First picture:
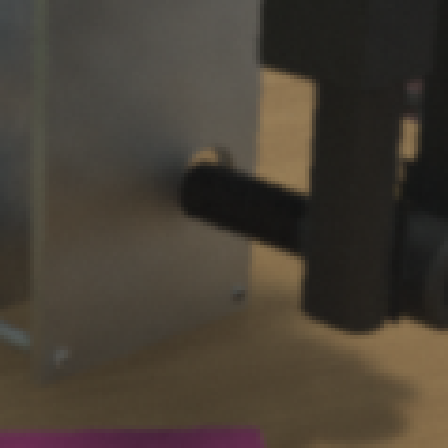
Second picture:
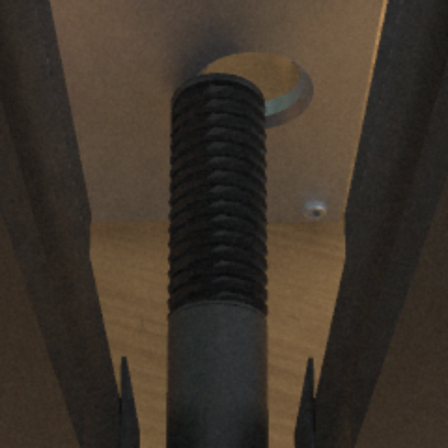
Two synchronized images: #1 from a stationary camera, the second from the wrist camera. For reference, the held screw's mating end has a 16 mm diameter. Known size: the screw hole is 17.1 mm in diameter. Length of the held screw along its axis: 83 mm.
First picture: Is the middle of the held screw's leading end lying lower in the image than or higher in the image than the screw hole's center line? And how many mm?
2.4 mm lower

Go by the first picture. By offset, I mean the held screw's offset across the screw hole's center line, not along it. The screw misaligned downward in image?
Yes

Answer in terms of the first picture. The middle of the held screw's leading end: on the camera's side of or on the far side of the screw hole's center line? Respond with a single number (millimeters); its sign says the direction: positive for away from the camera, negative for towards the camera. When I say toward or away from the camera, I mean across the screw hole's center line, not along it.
-5.1

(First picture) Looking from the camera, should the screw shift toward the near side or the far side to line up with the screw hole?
Far side

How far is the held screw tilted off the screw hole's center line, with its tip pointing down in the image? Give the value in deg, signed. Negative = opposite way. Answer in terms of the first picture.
0
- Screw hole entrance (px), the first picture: (208, 182)
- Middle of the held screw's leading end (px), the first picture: (198, 188)
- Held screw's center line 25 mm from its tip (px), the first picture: (270, 214)
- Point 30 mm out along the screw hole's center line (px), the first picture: (296, 212)
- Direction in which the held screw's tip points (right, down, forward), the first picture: [-0.76, -0.25, 0.60]
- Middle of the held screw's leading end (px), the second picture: (218, 101)
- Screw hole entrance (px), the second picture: (252, 93)
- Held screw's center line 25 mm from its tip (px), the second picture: (217, 237)
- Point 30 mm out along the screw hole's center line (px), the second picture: (253, 257)
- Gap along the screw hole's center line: 1.6 mm
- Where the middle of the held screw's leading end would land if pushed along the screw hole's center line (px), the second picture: (218, 92)
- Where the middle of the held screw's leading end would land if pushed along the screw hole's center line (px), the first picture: (193, 186)
